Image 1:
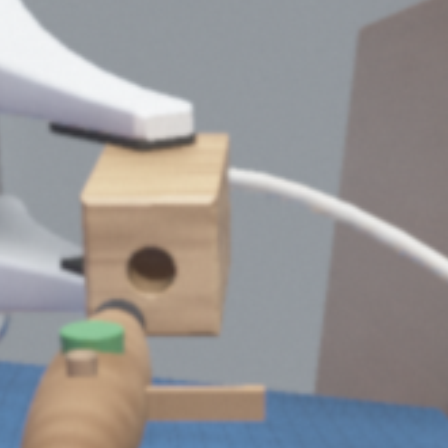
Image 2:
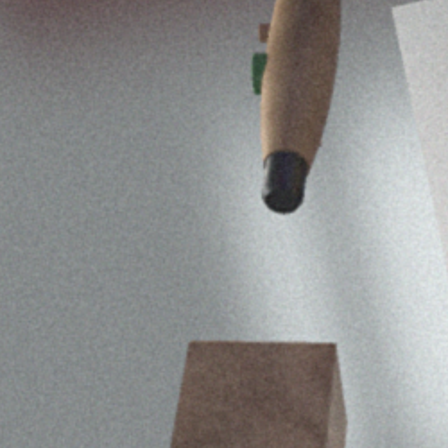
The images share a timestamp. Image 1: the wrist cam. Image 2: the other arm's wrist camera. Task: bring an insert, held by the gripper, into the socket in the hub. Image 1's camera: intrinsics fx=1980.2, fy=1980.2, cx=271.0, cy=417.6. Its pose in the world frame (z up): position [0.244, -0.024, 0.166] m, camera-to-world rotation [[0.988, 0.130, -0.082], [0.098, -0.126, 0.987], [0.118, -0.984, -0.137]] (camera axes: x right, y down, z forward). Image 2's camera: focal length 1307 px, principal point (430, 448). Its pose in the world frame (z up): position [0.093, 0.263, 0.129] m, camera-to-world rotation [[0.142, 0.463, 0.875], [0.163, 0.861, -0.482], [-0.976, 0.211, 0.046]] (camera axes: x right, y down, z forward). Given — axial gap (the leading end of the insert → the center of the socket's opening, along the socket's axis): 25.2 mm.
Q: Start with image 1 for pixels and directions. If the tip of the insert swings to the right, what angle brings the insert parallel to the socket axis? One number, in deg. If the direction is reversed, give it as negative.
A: 0
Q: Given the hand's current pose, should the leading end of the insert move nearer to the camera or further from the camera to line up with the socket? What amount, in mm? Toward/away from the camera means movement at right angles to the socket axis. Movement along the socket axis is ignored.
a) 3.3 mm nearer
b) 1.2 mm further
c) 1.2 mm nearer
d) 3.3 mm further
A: b
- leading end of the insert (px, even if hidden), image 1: (119, 321)
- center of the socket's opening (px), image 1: (151, 271)
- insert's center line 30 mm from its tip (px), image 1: (85, 425)
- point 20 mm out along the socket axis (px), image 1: (135, 323)
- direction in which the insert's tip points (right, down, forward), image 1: [0.02, -0.32, 0.95]
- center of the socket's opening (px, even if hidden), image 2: (274, 378)
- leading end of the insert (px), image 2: (281, 202)
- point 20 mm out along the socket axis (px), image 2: (292, 241)
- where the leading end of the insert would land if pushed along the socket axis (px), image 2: (257, 372)
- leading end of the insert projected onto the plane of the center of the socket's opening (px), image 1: (140, 256)
